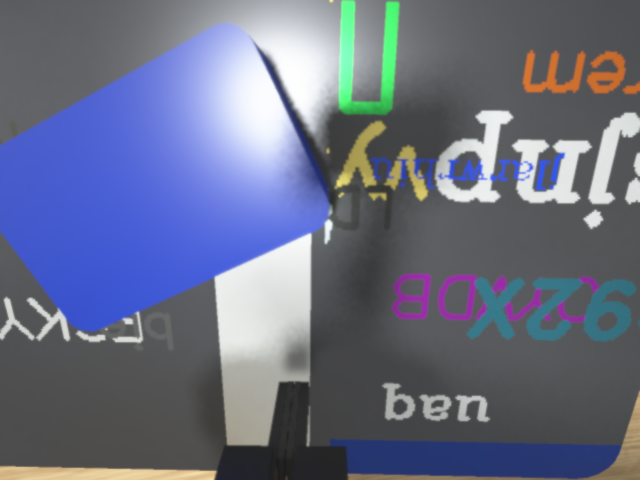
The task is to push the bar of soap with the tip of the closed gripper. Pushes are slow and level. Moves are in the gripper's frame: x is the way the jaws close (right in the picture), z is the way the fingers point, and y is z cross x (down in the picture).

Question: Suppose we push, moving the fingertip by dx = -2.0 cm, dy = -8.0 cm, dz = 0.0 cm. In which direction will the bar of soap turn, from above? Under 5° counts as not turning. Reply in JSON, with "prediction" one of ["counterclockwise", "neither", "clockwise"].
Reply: {"prediction": "counterclockwise"}

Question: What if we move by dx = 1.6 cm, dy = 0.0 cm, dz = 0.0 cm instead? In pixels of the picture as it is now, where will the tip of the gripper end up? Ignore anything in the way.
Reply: (340, 391)

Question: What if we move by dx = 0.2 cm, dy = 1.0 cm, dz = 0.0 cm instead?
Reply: (301, 415)

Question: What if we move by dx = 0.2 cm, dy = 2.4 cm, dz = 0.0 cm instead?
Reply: (301, 446)
